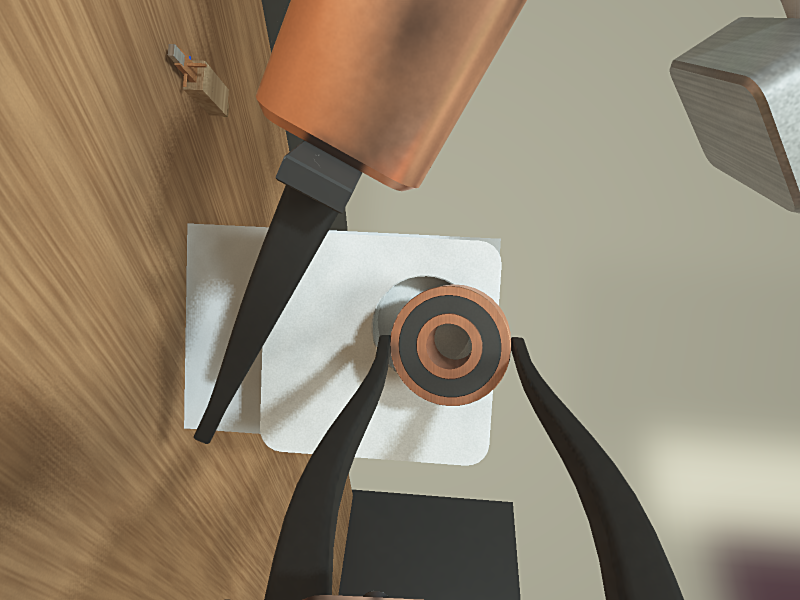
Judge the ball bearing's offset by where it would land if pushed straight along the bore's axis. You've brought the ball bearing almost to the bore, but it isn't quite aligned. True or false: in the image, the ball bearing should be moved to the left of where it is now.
True

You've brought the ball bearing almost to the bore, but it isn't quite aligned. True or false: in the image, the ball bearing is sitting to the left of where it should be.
False

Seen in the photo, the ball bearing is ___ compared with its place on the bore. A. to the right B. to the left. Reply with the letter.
A

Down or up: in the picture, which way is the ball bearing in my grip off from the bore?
down

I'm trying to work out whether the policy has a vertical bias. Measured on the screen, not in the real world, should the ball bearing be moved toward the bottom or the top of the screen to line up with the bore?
Top

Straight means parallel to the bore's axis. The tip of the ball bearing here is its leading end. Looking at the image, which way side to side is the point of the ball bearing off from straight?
Right

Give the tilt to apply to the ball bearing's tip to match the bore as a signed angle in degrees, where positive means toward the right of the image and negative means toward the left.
-9°

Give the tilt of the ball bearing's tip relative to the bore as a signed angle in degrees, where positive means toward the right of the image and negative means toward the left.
+9°
